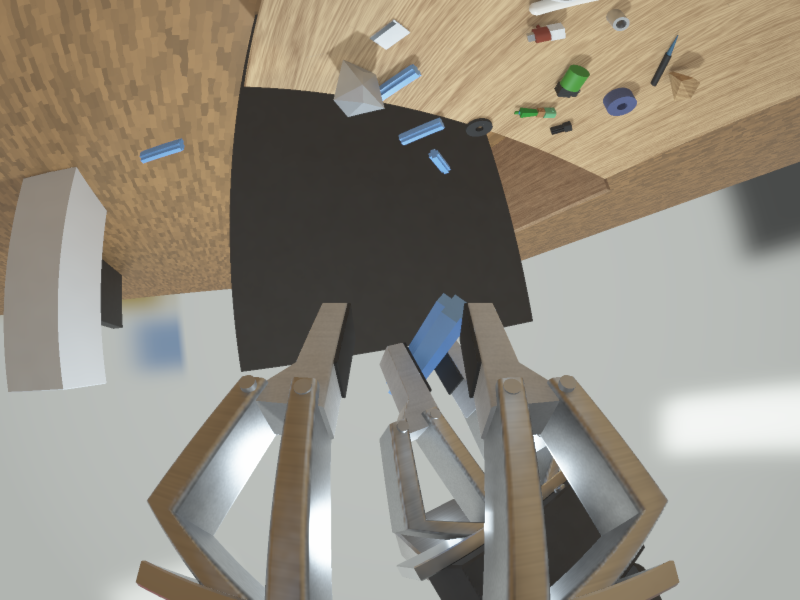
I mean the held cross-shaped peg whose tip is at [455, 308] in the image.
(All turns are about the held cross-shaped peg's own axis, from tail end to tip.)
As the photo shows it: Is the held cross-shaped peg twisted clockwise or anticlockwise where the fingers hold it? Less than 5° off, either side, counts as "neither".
anticlockwise
